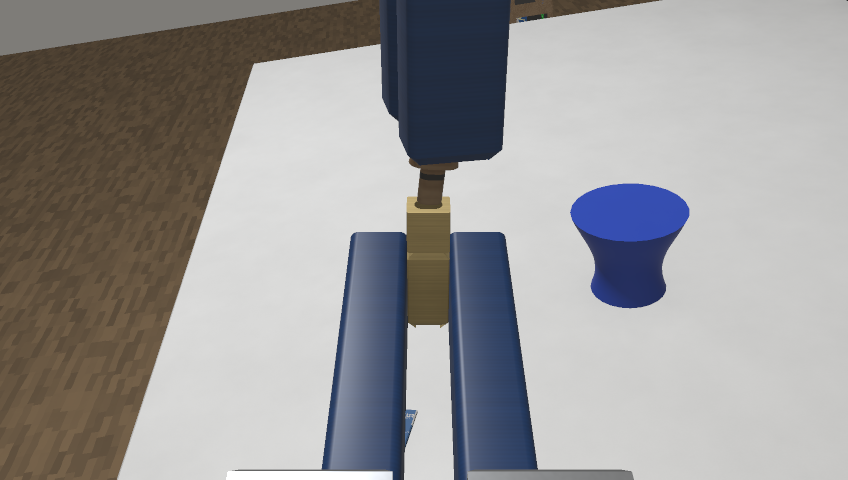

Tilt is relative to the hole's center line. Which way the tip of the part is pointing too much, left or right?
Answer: It points too much to the left.
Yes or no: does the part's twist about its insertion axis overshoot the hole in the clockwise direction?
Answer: No
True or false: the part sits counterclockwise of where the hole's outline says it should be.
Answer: True.
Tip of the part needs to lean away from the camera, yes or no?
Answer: Yes
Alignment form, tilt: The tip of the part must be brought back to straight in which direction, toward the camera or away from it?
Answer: The tip must be brought back 6° away from the camera.
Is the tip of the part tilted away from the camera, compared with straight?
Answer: No
